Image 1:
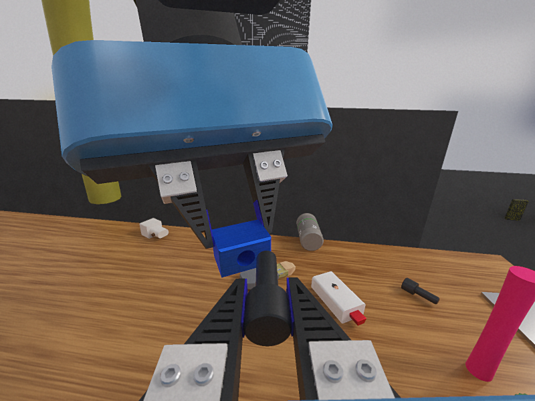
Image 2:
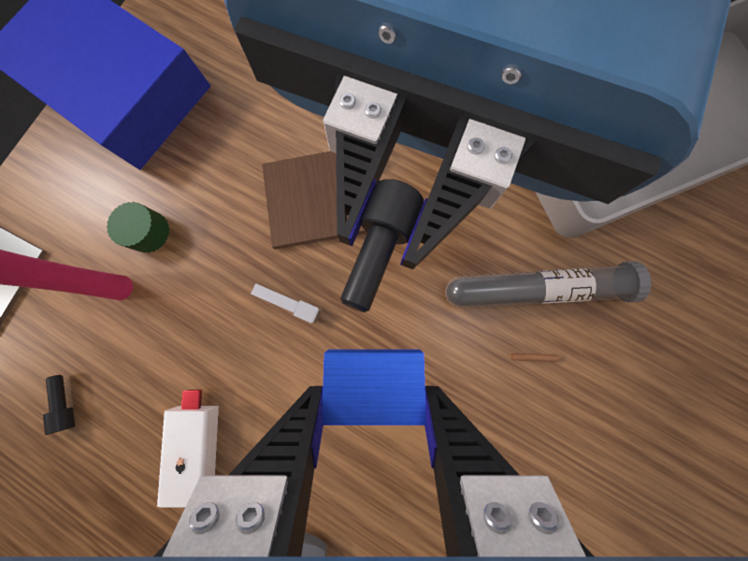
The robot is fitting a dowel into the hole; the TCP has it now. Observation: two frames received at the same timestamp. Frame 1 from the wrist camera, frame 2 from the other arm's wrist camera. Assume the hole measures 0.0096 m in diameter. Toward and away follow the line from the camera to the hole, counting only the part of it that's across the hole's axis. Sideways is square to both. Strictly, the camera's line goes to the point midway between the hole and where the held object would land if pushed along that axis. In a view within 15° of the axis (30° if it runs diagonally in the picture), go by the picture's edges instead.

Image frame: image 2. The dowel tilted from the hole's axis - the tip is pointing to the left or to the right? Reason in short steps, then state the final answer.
Tip at (353, 308)
30 mm back along its center line: (391, 214)
If it were straight, that would be at (354, 208)
The difference has a component of 36.9 px to the right
At about 3.34 px/mm, that's 36.9 / 3.34 = 11.0 mm
Its back end leans asin(11.0 / 30) = 22° that way, so its tip points to the left
Final answer: Left
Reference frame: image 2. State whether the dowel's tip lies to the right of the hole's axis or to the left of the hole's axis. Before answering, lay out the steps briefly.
Tip at (353, 308), hole at (375, 349)
Gap along the axis ≈ 11.4 mm
Pushed straight in, it lands at (352, 349)
Its miss has a component of 22.8 px to the left
Scale that way ≈ 3.5 px/mm
Offset = 22.8 / 3.5 = 6.5 mm
Final answer: Left
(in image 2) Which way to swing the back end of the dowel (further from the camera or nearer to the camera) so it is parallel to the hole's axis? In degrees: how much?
Further, 1°
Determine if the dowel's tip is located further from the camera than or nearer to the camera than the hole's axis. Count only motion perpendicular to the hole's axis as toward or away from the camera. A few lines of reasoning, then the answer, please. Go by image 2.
Image 2: tip at (353, 308), hole at (375, 349)
Image 1: tip at (266, 257), hole at (246, 258)
Let g be the gap along the axis, d the offset away from image 2's camera, and s the offset to the right in image 2
s ≈ -6.5 mm
In image 2 it looks 11.5 mm out along the axis: 1.0 g - 0.02 d = 11.5
In image 1 it looks 4.0 mm out along the axis: 0.67 g + 0.71 d - 0.22 s = 4.0
Solving: g = 11.4 mm, d = -7.1 mm
Final answer: Nearer
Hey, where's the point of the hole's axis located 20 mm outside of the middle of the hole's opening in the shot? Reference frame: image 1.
(260, 286)
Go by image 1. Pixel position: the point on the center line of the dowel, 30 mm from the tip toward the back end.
(267, 312)
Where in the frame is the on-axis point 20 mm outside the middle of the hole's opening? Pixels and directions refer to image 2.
(375, 283)
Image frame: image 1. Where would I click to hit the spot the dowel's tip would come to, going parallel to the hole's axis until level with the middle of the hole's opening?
(257, 243)
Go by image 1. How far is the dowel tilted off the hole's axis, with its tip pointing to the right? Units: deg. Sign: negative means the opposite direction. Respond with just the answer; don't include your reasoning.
20
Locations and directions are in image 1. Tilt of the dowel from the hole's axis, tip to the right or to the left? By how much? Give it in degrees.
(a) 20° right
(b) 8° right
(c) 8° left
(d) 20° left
a
